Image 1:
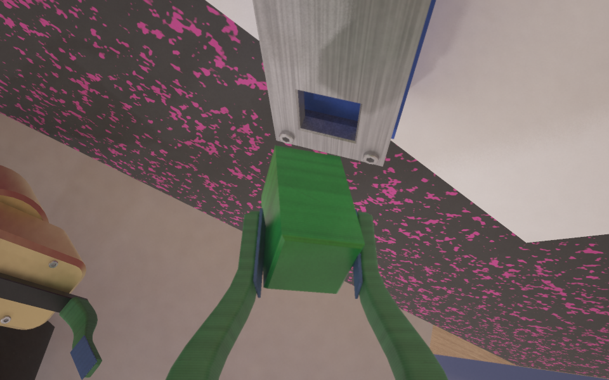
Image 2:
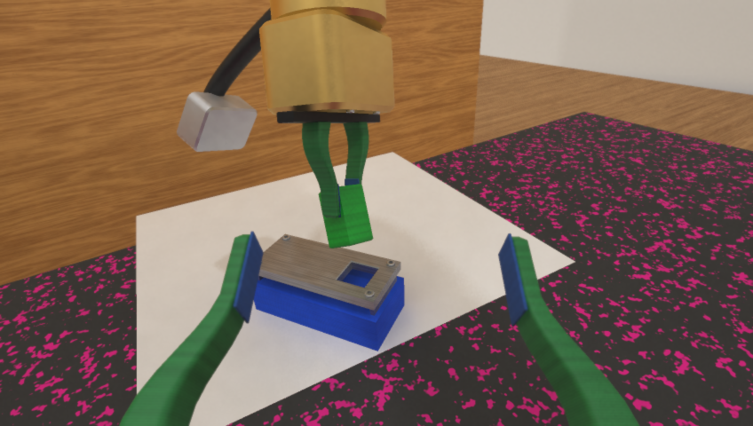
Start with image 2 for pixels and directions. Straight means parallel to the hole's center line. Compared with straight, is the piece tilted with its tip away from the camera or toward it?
It's tilted with its tip toward the camera.
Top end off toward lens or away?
away
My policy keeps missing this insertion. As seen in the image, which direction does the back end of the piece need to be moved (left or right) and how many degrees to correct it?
Right, 6 degrees
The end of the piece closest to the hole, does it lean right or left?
It leans right.
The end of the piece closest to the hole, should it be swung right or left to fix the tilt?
It should be swung left.
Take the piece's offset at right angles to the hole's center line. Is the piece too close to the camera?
Yes.
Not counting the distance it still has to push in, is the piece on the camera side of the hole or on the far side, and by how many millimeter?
On the camera side, 1.4 mm.
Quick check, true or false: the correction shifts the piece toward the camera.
False
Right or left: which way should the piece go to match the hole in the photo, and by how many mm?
Right, 2.2 mm
